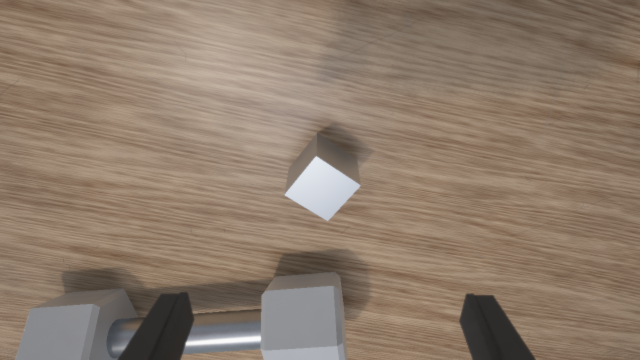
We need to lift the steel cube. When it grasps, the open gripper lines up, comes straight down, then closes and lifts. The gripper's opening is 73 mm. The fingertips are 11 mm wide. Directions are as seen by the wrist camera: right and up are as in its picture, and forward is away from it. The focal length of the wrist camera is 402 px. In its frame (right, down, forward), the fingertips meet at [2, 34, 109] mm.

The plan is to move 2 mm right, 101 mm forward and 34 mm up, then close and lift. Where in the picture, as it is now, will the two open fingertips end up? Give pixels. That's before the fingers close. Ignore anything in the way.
[256, 179] and [396, 179]

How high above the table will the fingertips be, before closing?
16 mm

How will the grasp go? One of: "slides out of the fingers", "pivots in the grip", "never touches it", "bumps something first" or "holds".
holds
